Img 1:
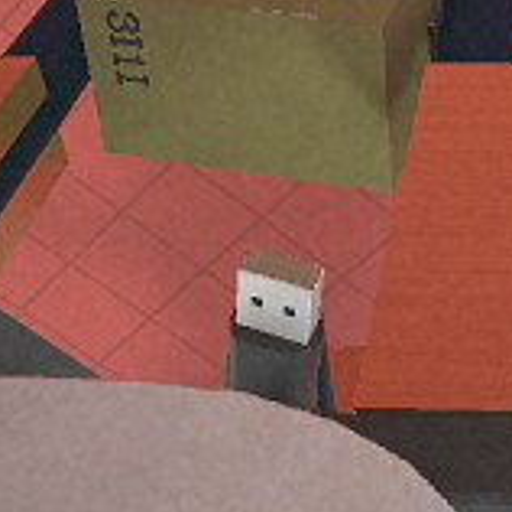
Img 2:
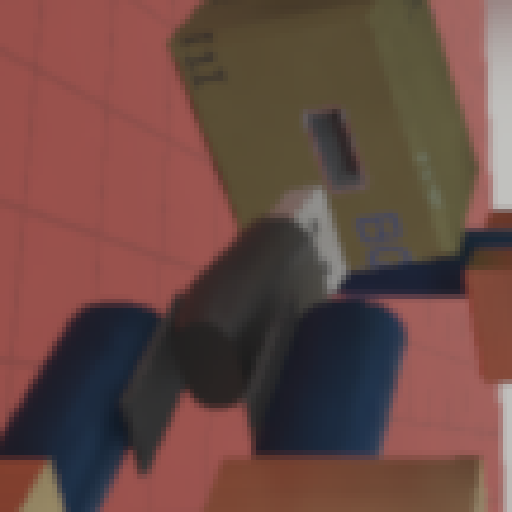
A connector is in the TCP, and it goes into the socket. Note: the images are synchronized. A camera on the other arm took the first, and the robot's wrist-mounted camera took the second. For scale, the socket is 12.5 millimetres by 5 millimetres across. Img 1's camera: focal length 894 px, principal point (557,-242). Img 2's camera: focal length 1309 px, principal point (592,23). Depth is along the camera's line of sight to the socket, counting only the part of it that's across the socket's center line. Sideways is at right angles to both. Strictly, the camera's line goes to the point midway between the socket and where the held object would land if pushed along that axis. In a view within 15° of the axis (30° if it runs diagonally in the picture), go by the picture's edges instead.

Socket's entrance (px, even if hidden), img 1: (284,118)
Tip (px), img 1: (281,267)
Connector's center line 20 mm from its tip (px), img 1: (274,355)
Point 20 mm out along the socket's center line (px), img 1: (295,224)
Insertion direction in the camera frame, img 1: [0.01, -0.95, -0.33]
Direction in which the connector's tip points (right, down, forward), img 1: [0.17, -0.91, -0.37]
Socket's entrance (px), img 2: (335,150)
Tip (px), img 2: (318,232)
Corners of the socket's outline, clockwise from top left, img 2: (306,115), (339,108), (364,184), (332,190)
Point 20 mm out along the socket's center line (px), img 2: (299,224)
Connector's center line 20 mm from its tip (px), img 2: (260,302)
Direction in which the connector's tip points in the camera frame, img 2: [0.11, -0.23, 0.97]
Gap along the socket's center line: 24.4 mm
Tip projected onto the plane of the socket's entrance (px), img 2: (360,140)
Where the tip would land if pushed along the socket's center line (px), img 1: (266,137)
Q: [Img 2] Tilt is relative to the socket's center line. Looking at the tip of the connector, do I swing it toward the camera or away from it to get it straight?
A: Toward
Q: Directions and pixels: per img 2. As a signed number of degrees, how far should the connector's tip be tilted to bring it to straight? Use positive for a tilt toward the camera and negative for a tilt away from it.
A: +7°
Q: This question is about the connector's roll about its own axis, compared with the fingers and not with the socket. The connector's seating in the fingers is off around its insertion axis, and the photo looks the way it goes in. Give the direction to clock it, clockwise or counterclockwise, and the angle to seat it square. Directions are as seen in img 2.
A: clockwise, 11°
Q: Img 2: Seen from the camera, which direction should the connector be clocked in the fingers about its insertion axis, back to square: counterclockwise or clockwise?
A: clockwise
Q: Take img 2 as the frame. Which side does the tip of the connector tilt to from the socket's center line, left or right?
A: Right
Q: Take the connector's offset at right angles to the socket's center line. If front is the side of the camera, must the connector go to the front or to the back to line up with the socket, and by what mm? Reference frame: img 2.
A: To the back, 3.2 mm.
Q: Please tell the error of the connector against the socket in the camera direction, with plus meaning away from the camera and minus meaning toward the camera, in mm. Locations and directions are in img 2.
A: -3.2 mm
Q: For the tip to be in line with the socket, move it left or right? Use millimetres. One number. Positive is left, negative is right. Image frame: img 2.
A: +2.6
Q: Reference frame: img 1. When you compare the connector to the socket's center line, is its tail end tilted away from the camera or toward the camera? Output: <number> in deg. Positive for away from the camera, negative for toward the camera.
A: +6
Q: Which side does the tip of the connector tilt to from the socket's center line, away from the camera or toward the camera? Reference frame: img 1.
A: Toward
